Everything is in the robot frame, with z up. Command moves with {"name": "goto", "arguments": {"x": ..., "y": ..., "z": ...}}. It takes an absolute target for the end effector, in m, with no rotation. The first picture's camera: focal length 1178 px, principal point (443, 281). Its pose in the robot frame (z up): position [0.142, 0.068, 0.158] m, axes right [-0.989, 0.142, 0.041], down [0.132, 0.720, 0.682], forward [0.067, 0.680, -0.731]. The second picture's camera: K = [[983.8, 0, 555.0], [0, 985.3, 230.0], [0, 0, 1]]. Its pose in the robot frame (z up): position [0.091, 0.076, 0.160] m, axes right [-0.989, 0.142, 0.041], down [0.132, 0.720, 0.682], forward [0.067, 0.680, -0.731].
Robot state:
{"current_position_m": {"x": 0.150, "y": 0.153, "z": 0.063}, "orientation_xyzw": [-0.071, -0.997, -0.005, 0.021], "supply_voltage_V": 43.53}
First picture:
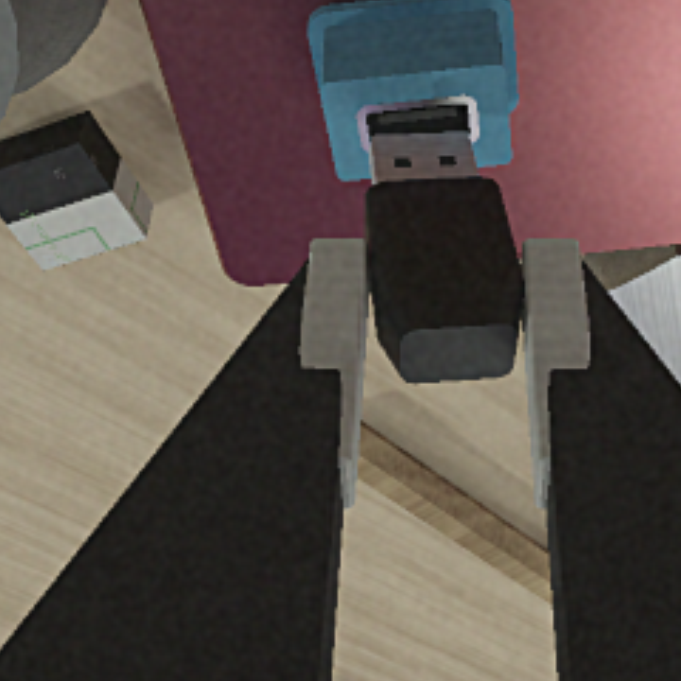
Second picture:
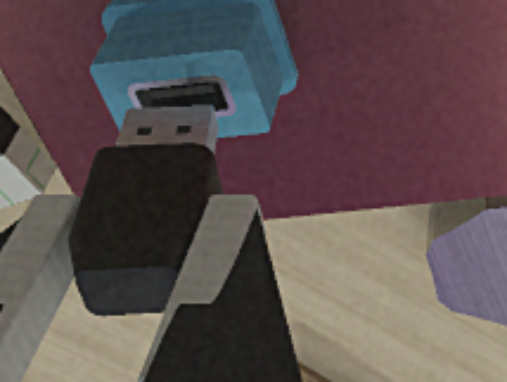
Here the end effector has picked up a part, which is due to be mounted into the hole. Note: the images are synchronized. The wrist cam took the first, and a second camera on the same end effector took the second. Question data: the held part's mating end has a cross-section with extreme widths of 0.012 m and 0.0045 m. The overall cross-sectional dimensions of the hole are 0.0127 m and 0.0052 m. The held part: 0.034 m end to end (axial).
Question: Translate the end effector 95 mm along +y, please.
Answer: {"name": "goto", "arguments": {"x": 0.150, "y": 0.248, "z": 0.063}}

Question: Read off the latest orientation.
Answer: [-0.071, -0.997, -0.005, 0.021]
